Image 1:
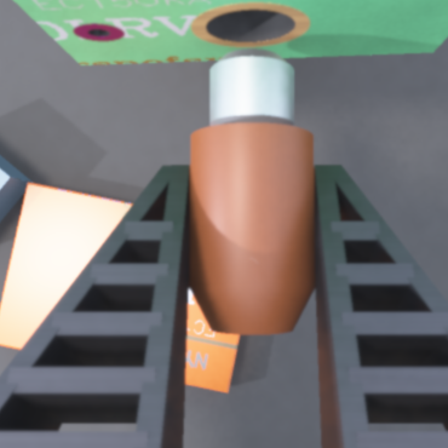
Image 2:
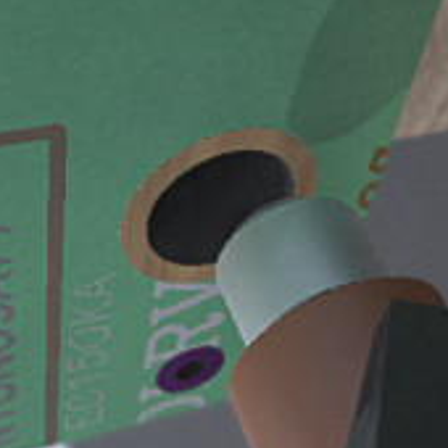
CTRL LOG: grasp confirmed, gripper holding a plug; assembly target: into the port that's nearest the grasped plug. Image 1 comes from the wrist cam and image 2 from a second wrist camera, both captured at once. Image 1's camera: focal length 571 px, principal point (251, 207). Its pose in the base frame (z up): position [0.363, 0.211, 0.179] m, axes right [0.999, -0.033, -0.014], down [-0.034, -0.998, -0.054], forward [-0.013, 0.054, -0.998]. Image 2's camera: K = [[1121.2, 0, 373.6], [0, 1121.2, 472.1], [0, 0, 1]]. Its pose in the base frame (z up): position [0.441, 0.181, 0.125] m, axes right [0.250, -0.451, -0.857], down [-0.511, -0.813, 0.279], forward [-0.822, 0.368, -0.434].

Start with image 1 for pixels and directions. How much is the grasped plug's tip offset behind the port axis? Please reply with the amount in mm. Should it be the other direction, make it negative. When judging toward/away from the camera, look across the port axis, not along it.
4

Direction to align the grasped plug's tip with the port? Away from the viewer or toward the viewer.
Toward

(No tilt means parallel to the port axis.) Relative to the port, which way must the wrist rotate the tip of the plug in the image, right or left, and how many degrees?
Left, 2 degrees

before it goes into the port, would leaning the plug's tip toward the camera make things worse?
no

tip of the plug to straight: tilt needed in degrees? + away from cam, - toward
-3°
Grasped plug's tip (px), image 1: (252, 59)
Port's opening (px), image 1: (250, 27)
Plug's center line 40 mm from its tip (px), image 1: (252, 288)
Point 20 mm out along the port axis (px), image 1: (254, 144)
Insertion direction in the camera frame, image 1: [-0.03, -1.00, 0.05]
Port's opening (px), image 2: (221, 210)
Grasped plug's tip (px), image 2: (280, 234)
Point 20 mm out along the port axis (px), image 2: (313, 375)
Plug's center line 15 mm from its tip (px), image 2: (343, 361)
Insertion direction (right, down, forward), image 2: [-0.45, -0.81, 0.37]
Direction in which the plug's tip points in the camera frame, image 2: [-0.40, -0.84, 0.36]
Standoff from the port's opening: 4 mm
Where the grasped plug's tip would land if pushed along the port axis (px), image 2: (262, 202)
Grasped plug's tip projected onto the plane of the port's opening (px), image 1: (251, 35)
